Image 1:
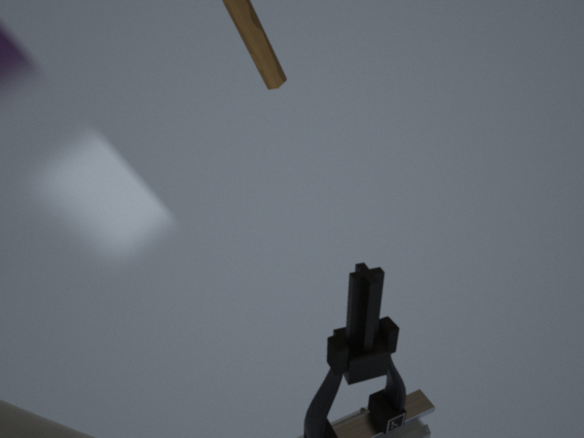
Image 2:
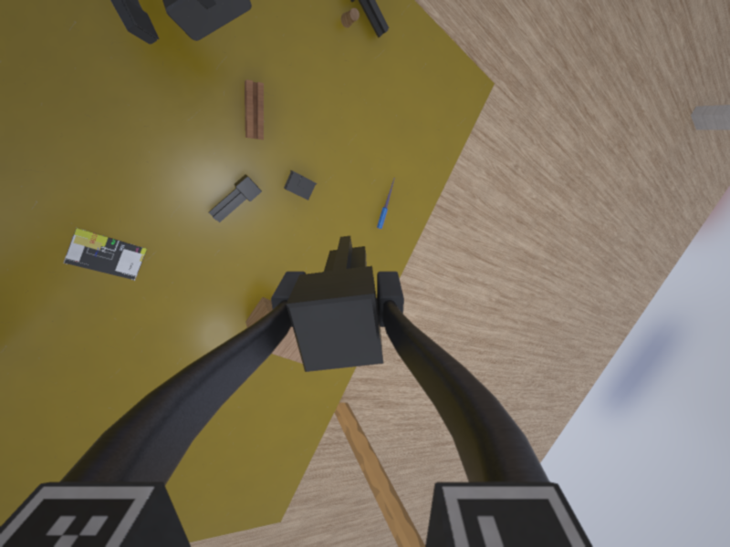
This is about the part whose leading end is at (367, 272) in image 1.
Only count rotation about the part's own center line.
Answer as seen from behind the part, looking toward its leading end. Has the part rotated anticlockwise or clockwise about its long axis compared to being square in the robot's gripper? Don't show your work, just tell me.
Anticlockwise
